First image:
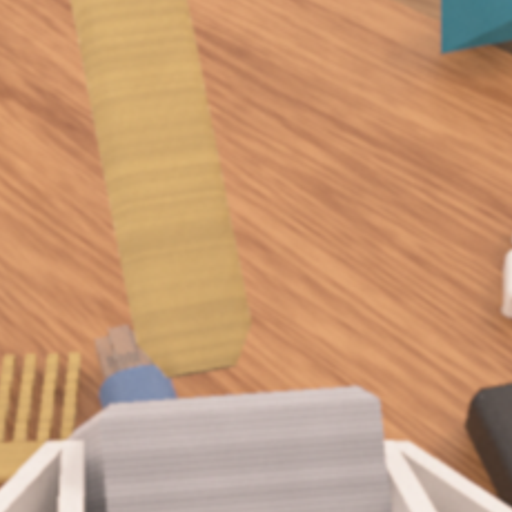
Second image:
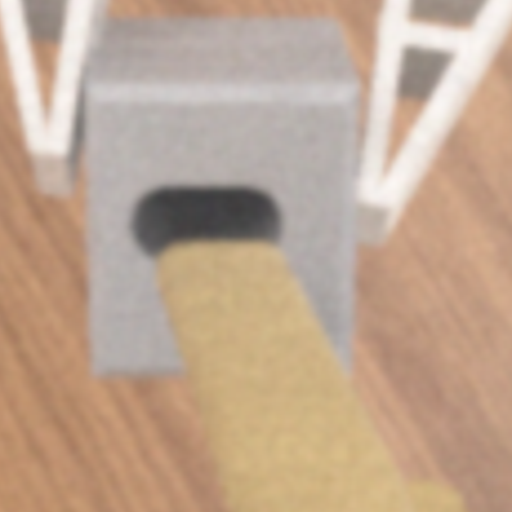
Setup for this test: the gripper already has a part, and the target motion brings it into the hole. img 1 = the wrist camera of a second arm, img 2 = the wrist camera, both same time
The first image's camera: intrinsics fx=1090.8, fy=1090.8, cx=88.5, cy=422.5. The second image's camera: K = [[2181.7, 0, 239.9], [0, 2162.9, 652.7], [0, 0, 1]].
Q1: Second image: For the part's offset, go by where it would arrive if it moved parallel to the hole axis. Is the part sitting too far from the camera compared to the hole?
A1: Yes
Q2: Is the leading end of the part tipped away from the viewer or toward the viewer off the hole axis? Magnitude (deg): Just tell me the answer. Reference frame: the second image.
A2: 0°
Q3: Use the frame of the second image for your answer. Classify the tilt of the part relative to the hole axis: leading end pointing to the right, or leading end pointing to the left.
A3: left
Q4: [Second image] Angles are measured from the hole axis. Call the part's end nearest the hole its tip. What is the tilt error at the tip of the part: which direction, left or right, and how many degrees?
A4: Left, 6°
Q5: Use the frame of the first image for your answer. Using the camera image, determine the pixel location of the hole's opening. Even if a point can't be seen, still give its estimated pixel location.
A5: [219, 408]
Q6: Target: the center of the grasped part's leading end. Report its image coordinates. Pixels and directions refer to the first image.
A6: [201, 371]
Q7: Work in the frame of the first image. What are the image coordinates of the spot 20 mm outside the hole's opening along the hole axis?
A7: [200, 213]
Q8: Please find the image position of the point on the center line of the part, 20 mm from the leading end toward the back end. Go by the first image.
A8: [164, 182]
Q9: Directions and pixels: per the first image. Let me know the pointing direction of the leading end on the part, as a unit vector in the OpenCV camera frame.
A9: [0.18, 0.98, -0.07]
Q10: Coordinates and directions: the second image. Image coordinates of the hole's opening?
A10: [206, 224]
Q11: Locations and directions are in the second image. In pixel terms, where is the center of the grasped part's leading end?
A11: [216, 259]
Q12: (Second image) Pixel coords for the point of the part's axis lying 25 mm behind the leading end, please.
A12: [250, 339]
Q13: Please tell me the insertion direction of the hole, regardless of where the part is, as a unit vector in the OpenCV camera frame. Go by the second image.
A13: [-0.02, -0.44, 0.90]
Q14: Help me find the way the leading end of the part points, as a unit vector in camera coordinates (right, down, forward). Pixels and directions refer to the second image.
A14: [-0.12, -0.43, 0.89]
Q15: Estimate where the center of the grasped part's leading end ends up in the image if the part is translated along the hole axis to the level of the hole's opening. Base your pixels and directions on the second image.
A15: [215, 247]
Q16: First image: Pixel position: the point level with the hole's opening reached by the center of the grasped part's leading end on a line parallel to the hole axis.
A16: [205, 411]
